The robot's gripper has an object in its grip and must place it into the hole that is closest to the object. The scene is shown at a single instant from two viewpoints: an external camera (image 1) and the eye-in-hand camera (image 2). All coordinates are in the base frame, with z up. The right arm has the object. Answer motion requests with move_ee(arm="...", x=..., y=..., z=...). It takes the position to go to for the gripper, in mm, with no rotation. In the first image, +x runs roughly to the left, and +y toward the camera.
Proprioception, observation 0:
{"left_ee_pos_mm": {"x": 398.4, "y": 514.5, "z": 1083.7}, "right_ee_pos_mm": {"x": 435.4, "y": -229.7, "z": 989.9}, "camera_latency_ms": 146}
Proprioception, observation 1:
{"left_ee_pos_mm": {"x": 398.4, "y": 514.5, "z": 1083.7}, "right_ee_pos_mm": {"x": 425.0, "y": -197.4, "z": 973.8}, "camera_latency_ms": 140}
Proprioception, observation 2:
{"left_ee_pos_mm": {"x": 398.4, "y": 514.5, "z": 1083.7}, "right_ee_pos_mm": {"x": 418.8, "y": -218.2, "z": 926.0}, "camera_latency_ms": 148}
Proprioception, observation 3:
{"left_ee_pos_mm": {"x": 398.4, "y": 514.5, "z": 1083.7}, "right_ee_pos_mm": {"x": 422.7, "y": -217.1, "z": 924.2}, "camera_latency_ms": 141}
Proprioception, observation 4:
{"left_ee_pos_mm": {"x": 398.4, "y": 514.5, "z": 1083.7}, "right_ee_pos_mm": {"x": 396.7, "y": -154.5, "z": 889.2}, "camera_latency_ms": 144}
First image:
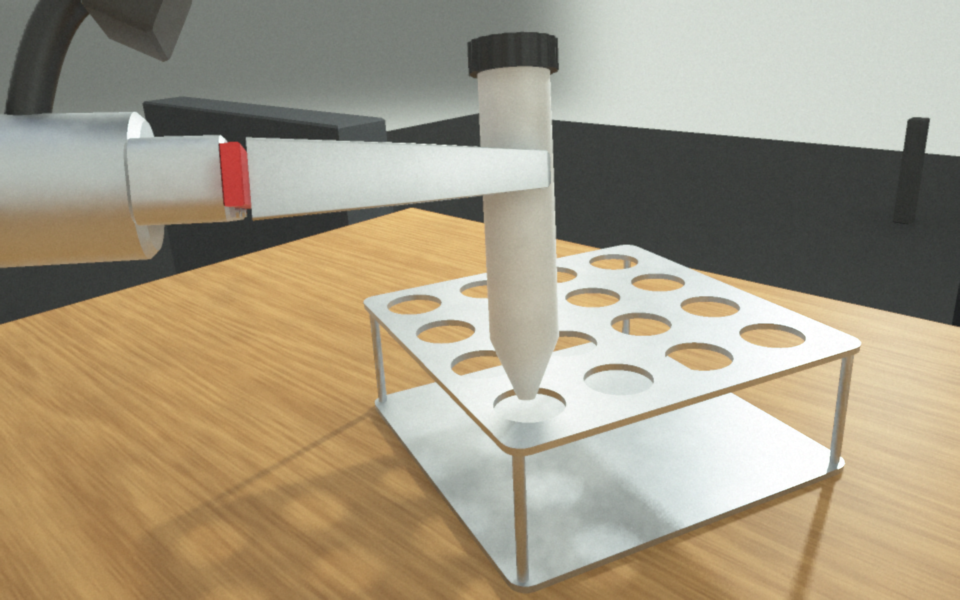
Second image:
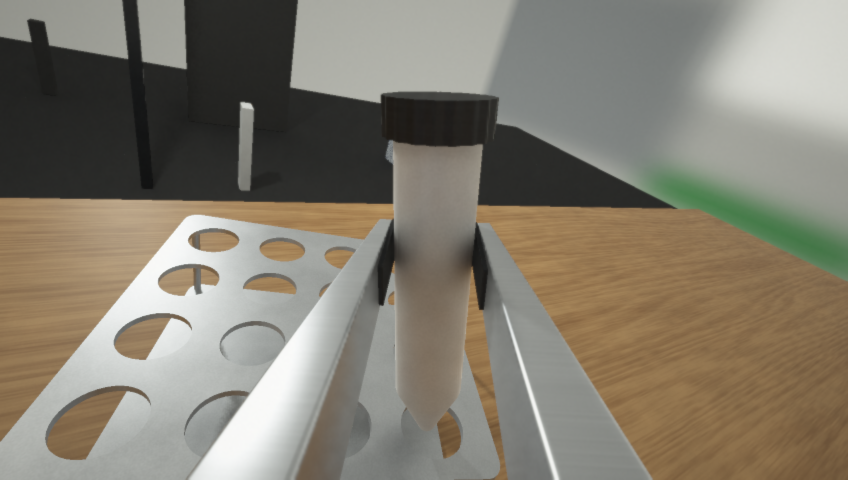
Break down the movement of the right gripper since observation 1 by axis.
{"x": -28.3, "y": 42.9, "z": -84.6}
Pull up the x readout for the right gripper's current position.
396.7 mm
